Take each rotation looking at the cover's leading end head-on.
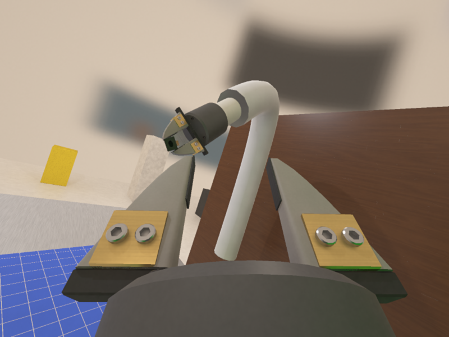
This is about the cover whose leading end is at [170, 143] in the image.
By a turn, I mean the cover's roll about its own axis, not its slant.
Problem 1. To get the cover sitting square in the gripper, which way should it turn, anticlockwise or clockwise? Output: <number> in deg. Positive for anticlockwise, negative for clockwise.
16
